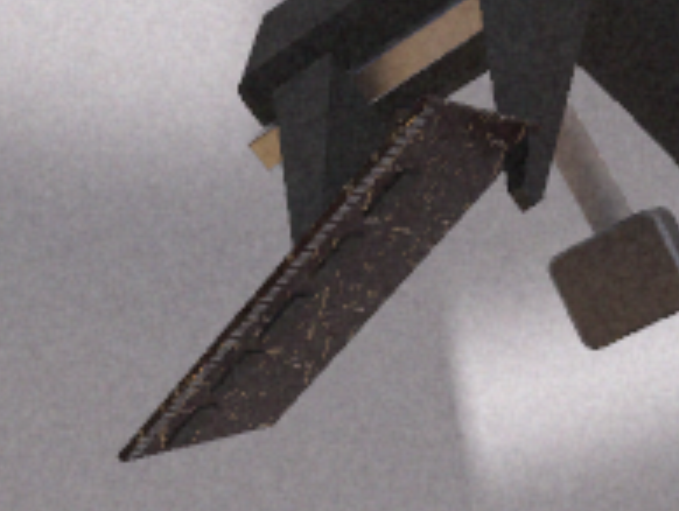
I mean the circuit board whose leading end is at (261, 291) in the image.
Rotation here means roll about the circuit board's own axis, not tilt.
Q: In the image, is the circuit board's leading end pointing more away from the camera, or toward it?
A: Toward
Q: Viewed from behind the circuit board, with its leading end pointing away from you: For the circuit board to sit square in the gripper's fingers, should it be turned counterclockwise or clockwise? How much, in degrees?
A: Counterclockwise, 16 degrees
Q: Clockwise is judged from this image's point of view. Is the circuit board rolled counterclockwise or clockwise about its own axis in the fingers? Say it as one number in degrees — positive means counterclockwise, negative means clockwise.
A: 16
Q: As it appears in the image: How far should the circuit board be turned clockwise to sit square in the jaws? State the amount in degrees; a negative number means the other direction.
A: 16
